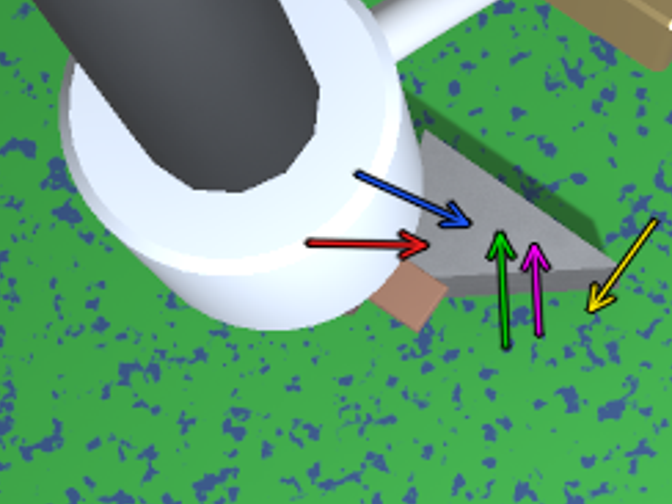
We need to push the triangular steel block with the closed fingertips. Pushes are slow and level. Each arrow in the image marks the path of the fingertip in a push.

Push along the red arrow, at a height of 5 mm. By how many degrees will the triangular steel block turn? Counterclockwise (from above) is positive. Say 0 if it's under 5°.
0
